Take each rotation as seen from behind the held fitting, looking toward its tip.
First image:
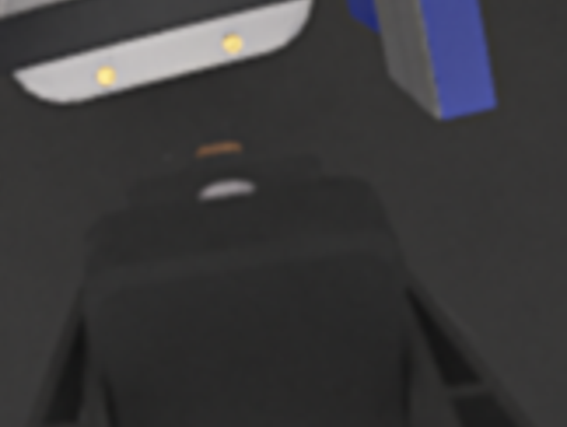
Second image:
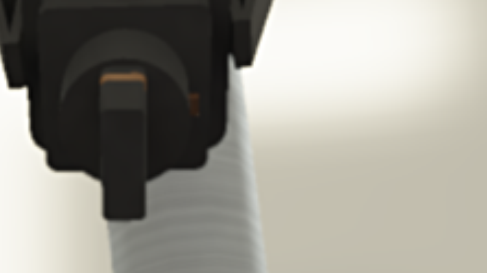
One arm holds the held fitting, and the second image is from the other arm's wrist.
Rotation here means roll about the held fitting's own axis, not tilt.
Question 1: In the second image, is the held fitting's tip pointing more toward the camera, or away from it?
toward
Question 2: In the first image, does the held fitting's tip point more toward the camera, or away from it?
away
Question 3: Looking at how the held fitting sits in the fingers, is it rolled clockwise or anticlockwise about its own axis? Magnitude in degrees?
4° anticlockwise
